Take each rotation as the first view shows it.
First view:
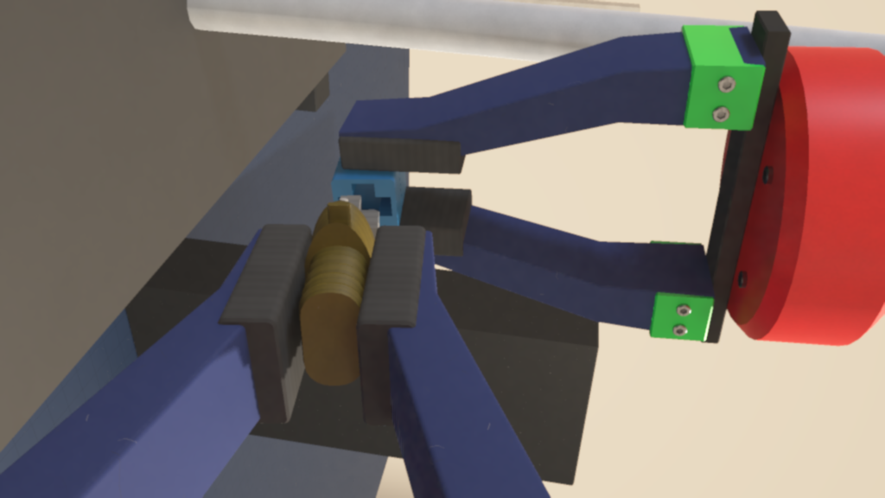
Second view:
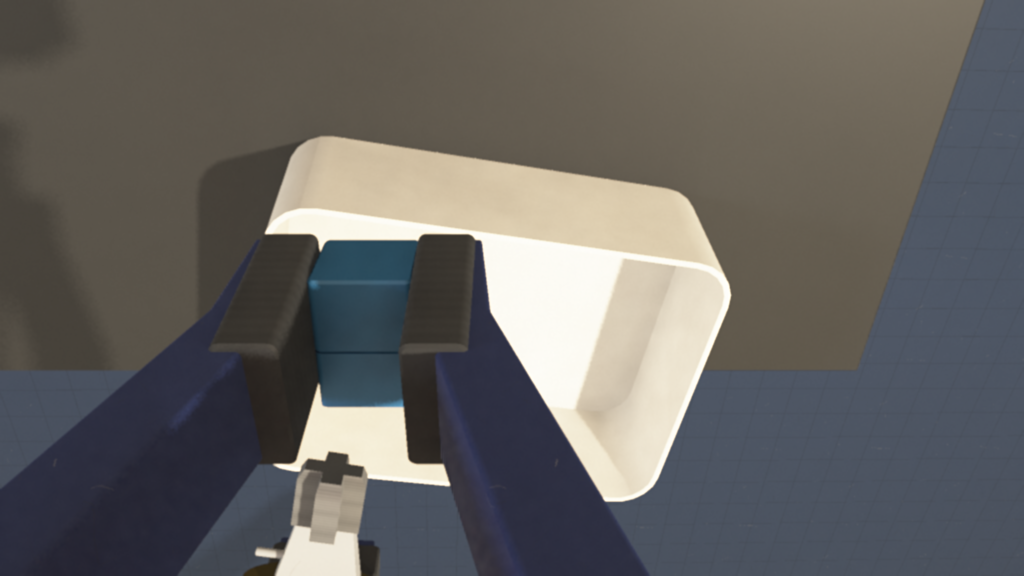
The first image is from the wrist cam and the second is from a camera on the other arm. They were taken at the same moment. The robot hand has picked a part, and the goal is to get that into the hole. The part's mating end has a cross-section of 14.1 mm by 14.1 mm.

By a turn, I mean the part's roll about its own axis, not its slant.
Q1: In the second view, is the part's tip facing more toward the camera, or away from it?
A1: Toward
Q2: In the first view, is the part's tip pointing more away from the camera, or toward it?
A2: Away
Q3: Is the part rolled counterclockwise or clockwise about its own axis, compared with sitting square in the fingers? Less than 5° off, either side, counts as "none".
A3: none
